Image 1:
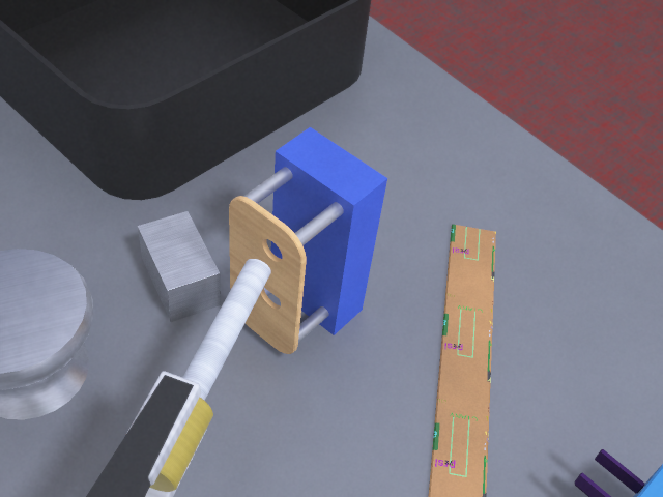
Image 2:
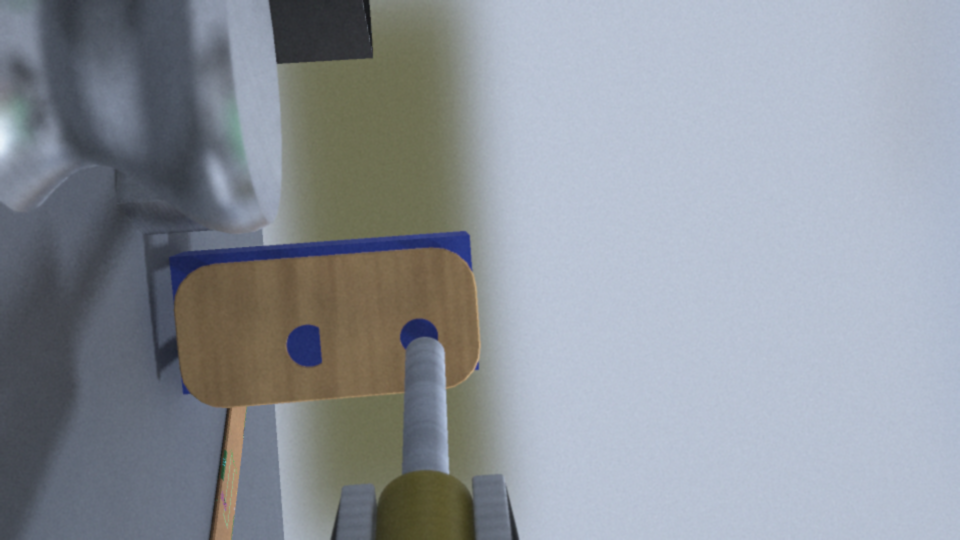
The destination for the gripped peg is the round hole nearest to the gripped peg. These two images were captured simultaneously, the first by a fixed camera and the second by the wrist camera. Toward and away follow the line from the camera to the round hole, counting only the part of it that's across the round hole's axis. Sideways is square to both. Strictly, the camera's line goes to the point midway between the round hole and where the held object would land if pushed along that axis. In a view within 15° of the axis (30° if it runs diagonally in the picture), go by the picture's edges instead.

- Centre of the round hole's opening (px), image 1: (272,250)
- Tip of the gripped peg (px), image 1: (258,267)
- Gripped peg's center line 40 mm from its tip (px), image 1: (206,365)
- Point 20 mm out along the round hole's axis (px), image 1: (230,283)
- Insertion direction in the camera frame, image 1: [0.66, -0.54, 0.53]
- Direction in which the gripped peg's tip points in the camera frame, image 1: [0.35, -0.73, 0.59]
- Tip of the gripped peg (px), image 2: (424,353)
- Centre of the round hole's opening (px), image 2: (419,337)
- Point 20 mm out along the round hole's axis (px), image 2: (420,352)
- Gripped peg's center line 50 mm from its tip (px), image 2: (425,494)
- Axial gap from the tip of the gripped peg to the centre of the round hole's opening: 9.2 mm
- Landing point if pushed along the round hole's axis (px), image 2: (424,346)
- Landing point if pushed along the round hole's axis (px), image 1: (277,252)

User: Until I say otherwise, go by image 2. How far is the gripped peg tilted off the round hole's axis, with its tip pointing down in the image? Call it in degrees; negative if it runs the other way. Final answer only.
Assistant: -21

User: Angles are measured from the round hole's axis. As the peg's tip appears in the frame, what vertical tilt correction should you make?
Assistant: Tip tilted down

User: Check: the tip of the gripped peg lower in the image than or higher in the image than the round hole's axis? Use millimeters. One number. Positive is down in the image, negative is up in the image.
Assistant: +2.3

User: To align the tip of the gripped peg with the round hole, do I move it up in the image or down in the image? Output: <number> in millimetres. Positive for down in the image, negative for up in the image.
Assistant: -2.3

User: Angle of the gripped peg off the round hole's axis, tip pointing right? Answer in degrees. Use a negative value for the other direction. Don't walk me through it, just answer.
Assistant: +1

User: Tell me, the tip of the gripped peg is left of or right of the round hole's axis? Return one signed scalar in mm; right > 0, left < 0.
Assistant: +1.1

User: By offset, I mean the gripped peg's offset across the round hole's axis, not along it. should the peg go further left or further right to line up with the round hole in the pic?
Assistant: further left
